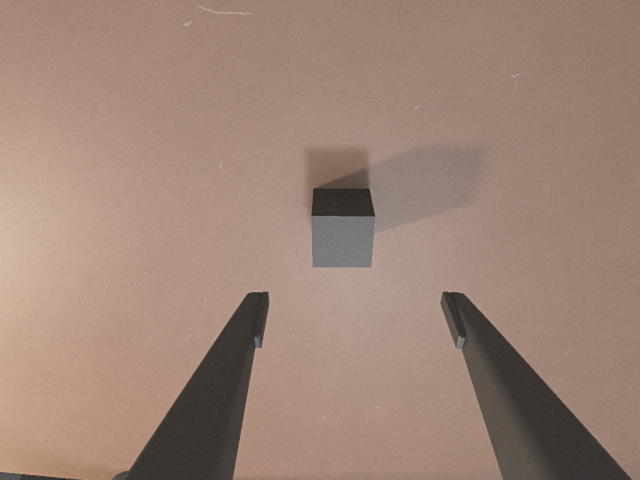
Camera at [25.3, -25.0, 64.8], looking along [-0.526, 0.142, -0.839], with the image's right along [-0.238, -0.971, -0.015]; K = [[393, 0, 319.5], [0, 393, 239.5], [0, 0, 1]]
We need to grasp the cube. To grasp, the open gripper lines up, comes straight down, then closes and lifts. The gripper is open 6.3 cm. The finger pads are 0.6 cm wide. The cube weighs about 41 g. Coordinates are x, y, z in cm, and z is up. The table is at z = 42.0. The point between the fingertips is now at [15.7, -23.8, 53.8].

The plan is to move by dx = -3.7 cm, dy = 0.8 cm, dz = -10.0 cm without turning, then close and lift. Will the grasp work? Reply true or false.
true

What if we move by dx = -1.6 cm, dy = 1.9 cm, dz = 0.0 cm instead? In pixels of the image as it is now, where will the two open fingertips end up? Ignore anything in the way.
[235, 335] and [394, 336]

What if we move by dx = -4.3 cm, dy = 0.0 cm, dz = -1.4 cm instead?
[301, 346] and [440, 346]

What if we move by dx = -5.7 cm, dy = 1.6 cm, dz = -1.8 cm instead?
[277, 363] and [407, 364]

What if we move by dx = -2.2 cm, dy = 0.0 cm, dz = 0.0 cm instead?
[286, 338] and [445, 339]

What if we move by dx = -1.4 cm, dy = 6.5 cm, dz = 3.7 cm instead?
[80, 436] and [270, 438]

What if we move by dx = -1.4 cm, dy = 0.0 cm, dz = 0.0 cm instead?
[280, 324] and [443, 324]

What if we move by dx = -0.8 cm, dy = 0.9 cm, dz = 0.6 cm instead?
[250, 327] and [421, 328]

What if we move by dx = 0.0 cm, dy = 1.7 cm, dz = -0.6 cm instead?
[229, 294] and [392, 294]
